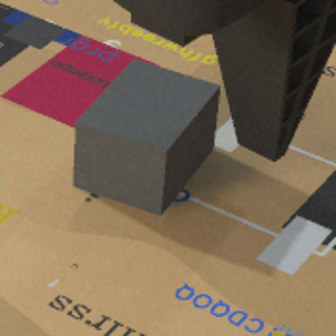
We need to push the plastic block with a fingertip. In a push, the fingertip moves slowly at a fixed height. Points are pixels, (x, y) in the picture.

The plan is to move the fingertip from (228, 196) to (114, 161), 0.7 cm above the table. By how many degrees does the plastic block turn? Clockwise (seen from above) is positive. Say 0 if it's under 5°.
46
